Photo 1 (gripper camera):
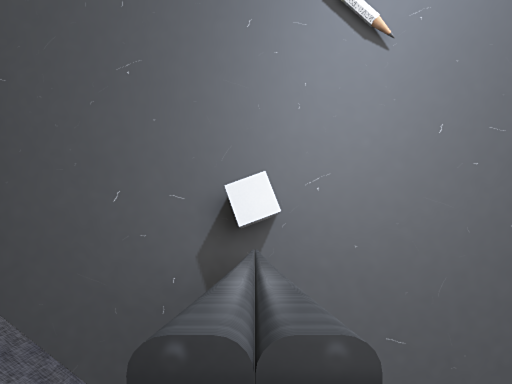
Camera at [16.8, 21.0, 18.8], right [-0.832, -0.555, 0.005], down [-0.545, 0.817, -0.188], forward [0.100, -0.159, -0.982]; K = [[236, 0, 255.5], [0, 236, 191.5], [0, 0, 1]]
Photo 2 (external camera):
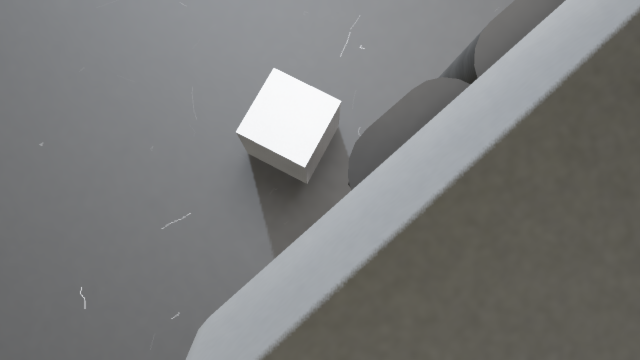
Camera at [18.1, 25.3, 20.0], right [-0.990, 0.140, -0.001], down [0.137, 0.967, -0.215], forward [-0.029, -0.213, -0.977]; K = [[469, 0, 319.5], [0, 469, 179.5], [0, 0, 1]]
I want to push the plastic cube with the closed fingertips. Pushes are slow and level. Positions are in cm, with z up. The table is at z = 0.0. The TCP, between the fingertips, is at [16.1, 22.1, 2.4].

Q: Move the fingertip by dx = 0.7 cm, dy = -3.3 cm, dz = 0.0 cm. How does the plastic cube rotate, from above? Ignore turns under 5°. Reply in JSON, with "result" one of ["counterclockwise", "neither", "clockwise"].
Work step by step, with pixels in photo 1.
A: The push goes from [254, 257] to [272, 211].
In photo 1, it goes mostly up.
The center of mass is at [252, 201].
The push's line passes right of the center of mass.
Pushing up, right of the center of mass, turns it counterclockwise.
Answer: {"result": "counterclockwise"}

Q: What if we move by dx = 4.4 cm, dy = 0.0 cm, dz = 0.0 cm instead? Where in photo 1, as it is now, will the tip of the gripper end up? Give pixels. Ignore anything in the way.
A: [201, 220]

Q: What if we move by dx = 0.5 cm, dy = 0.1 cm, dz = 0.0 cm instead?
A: [248, 254]

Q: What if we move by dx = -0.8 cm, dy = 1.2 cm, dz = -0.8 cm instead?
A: [254, 277]

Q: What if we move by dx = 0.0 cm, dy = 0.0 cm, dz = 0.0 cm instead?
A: [255, 257]

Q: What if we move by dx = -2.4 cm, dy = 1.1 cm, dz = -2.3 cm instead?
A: [272, 286]
